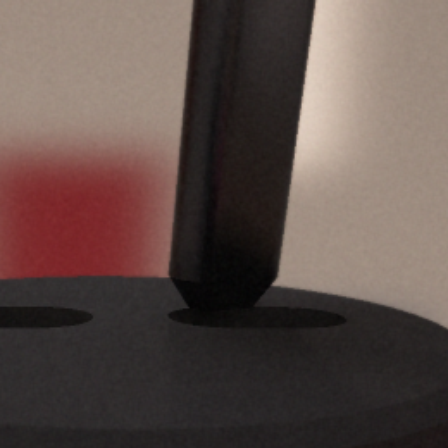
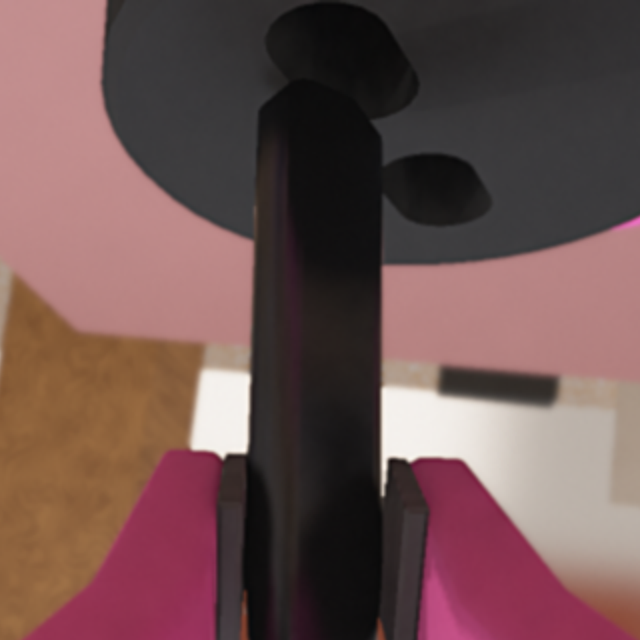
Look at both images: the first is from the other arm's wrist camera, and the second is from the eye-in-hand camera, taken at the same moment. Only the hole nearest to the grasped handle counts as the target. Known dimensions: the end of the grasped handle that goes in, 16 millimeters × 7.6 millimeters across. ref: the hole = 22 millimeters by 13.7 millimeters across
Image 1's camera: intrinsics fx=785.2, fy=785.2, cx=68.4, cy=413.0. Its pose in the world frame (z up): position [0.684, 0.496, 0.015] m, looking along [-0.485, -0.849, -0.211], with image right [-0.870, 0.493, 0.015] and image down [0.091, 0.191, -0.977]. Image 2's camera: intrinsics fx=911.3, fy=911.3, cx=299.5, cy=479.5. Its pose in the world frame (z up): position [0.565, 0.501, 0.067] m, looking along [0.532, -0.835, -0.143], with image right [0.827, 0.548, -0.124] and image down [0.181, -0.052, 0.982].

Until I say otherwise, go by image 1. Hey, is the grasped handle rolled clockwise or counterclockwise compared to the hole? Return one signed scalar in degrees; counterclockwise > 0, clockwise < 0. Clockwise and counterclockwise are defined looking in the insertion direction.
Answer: 29.6
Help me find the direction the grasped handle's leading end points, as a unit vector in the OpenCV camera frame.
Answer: [-0.05, 0.94, 0.34]
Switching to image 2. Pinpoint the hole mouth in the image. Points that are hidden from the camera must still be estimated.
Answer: [344, 67]
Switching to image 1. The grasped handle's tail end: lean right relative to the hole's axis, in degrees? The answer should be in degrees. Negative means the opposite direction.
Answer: 3.0
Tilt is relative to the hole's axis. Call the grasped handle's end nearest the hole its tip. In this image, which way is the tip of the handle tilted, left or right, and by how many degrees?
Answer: Left, 3.0 degrees
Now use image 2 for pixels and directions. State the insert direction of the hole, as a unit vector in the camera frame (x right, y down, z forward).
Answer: [0.02, -0.98, 0.18]
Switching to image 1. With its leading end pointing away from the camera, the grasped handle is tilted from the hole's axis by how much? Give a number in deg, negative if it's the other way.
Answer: 1.1
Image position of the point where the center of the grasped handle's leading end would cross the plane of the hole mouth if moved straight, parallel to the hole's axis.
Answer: [220, 309]
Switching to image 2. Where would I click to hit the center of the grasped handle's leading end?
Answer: [321, 99]
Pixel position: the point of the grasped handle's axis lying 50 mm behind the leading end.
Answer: [315, 518]
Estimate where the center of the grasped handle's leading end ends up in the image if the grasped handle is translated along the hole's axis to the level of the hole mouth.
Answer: [321, 95]
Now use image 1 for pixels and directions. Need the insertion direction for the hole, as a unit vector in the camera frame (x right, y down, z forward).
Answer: [0.00, 0.95, 0.31]
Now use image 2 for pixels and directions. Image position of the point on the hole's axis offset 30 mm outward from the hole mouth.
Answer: [340, 324]
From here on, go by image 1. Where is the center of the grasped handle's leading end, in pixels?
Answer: [220, 305]
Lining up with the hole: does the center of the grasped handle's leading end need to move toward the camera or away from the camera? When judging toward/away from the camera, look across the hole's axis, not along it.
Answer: toward
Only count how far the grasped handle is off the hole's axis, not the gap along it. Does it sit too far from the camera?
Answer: Yes.
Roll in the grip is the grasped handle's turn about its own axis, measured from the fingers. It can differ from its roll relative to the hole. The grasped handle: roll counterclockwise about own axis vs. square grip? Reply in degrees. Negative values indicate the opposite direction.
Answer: -31.1
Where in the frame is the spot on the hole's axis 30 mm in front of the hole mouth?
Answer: [275, 55]
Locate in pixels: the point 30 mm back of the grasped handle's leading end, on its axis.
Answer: [249, 55]
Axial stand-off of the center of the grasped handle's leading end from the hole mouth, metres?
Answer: 0.0005 m
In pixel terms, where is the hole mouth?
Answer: [256, 316]
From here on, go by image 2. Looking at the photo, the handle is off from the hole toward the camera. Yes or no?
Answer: No
